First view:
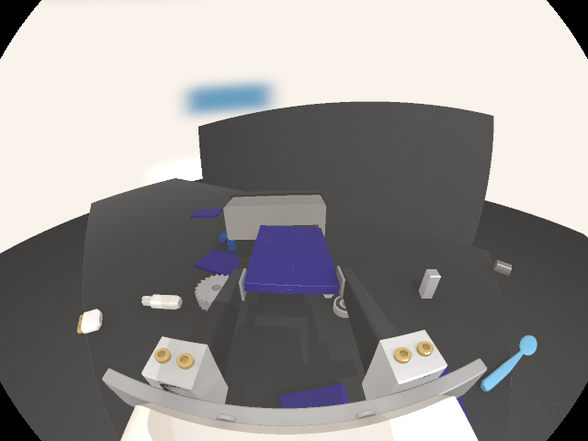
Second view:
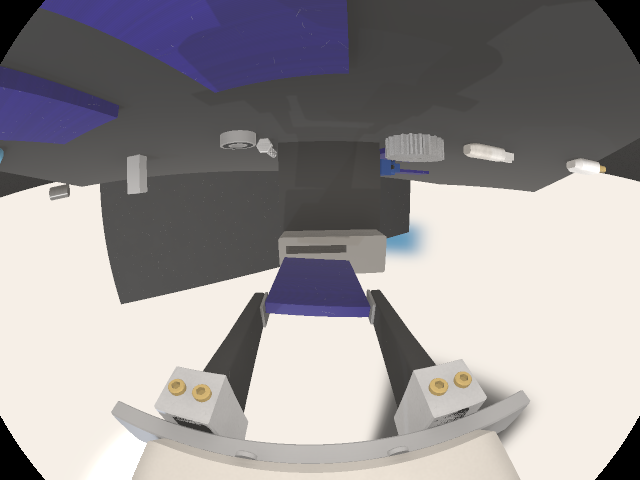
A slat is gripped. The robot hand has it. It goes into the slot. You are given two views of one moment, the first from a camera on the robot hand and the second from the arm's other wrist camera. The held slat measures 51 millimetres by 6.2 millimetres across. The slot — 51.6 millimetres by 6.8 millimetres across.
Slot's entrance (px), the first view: [290, 228]
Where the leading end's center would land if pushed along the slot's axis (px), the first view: [290, 222]
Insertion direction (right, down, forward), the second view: [-0.02, -0.22, 0.98]
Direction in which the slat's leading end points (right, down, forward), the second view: [-0.02, -0.22, 0.98]
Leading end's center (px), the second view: [316, 262]
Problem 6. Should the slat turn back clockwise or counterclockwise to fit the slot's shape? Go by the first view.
counterclockwise
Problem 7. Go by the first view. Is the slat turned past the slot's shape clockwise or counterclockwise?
clockwise
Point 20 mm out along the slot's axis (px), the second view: [316, 256]
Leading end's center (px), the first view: [290, 229]
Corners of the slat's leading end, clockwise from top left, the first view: [260, 224], [321, 227], [320, 234], [260, 231]
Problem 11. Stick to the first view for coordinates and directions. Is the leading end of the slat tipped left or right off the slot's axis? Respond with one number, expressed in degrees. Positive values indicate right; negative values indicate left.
0.0
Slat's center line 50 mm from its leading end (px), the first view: [291, 263]
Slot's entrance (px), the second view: [316, 249]
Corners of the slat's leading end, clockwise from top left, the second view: [284, 257], [349, 260], [348, 267], [284, 264]
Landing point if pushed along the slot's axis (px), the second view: [316, 256]
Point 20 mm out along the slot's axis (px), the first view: [291, 238]
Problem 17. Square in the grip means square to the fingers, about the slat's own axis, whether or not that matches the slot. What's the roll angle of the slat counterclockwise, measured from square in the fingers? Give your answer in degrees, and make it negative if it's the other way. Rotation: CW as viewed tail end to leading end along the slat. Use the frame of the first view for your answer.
-4.5
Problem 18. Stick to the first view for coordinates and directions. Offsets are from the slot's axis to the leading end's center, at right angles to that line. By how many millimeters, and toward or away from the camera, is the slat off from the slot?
6.4 mm toward the camera.
